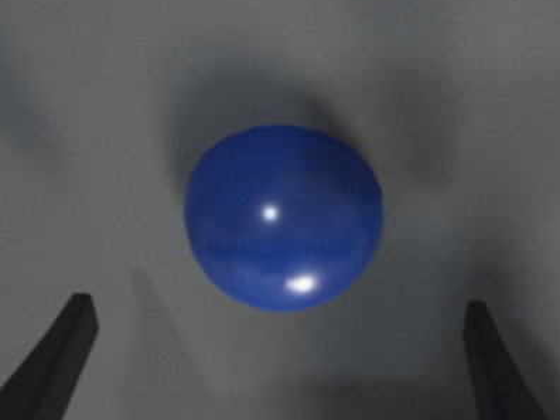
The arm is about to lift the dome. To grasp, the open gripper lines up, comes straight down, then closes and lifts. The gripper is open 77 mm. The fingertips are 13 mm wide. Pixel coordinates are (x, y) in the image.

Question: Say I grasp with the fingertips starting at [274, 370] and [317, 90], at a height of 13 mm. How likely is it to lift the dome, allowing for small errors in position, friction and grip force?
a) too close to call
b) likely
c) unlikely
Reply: a
